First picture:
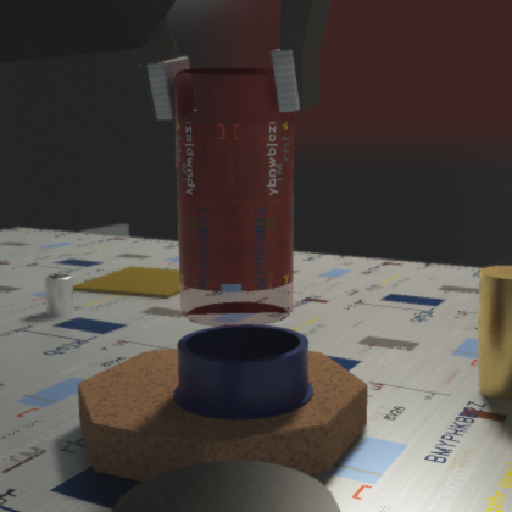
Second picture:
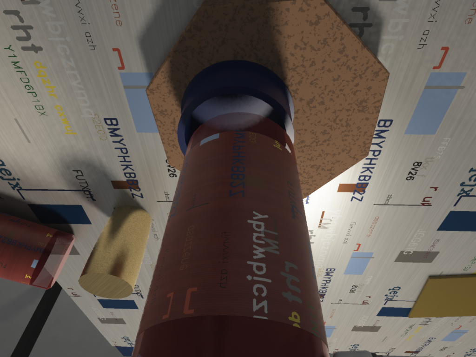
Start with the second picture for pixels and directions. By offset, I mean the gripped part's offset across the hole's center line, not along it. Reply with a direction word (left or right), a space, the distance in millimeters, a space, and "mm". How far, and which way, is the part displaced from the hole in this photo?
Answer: right 2.7 mm
